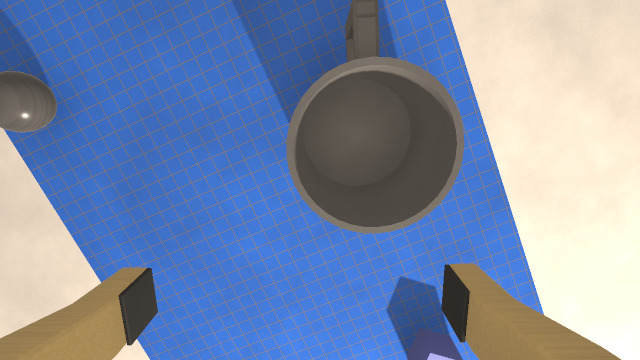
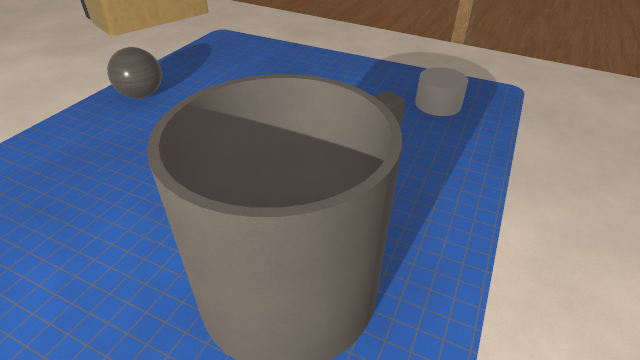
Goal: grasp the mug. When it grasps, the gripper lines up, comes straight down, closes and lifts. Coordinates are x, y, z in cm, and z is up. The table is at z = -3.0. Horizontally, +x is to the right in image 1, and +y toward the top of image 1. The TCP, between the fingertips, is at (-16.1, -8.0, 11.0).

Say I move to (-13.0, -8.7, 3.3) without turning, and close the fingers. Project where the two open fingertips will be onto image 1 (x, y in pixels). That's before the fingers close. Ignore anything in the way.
(274, 229) and (448, 226)

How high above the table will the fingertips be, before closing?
6.3 cm

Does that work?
No

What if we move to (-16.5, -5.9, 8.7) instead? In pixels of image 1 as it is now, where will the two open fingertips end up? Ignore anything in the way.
(166, 214) and (415, 210)

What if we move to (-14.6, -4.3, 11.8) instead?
(176, 195) and (512, 190)

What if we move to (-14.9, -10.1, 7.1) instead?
(224, 284) and (434, 282)

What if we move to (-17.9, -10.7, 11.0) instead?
(116, 355) and (387, 353)

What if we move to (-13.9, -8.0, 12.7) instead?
(200, 322) and (539, 319)
